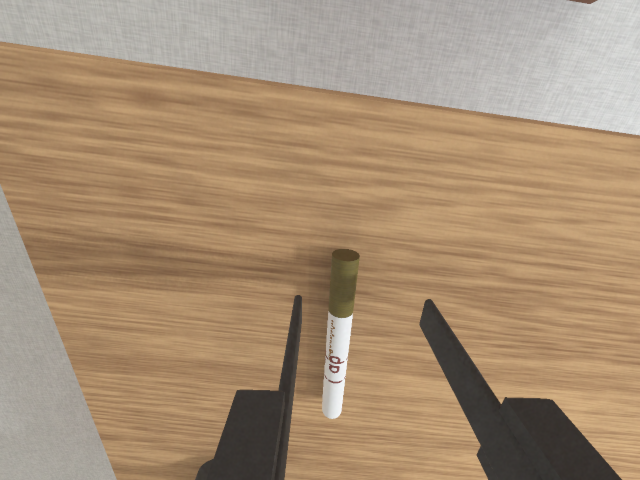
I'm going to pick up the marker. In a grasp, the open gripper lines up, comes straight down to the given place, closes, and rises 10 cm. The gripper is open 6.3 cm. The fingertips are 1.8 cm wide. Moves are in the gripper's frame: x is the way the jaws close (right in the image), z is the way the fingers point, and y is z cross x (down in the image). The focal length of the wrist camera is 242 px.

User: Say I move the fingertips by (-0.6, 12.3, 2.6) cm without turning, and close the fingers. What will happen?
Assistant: It's held firmly, and lifts cleanly.

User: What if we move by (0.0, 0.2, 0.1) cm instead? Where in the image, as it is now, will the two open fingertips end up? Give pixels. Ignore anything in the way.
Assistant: (302, 309) and (419, 313)

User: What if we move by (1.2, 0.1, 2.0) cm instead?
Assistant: (324, 289) and (428, 292)

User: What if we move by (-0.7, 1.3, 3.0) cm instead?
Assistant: (295, 293) and (390, 296)

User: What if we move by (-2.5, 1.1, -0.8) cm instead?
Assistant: (253, 333) and (375, 337)
